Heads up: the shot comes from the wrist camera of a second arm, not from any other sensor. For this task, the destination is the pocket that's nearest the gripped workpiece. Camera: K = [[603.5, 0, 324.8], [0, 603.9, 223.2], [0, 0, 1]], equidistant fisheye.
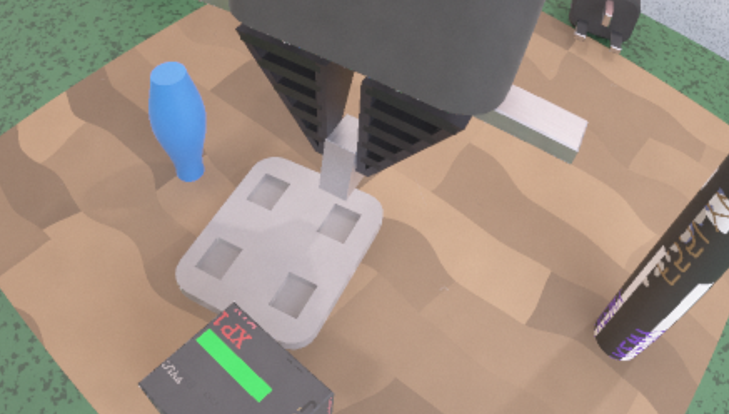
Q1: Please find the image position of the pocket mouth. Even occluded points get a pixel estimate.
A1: (339, 223)
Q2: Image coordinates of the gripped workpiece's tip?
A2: (342, 181)
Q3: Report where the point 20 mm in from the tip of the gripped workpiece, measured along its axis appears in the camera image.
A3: (349, 143)
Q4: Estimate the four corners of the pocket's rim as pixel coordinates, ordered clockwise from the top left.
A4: (335, 203), (361, 214), (343, 244), (316, 231)
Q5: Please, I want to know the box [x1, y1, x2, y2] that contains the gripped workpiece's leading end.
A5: [318, 162, 364, 201]
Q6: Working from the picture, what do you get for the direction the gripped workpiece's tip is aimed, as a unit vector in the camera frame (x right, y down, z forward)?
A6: [-0.09, 0.58, 0.81]
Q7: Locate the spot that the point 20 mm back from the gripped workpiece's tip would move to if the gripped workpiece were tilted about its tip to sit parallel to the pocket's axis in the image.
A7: (344, 143)
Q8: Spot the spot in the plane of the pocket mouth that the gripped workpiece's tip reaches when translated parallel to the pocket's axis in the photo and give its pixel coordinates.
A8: (339, 223)
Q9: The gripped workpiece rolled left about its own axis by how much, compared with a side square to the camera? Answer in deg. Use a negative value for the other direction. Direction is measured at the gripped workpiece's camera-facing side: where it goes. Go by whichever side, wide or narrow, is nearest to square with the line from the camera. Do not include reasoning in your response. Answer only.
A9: 21
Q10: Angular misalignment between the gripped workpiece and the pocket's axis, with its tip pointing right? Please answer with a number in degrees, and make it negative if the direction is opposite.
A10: -4
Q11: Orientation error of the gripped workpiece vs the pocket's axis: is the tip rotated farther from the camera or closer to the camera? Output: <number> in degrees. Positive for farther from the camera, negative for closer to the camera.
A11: -1
